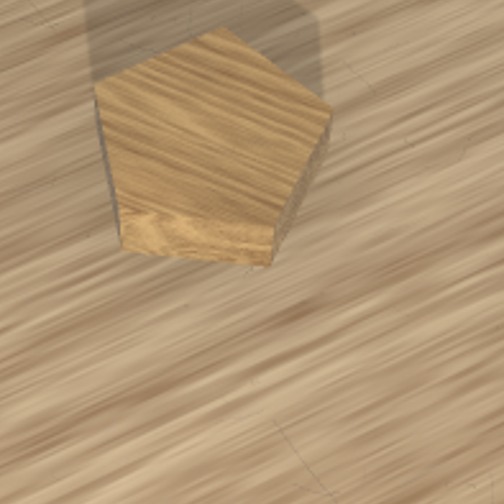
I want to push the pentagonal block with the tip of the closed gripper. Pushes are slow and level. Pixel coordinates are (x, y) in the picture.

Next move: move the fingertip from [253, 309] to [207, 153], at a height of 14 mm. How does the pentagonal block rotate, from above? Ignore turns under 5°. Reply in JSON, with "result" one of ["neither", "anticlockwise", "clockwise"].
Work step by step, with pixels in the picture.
In the picture, it goes mostly up.
The center of mass is at [208, 151].
The push's line passes through the center of mass.
Pushing up, through the center of mass, slides it with almost no turn.
Answer: {"result": "neither"}
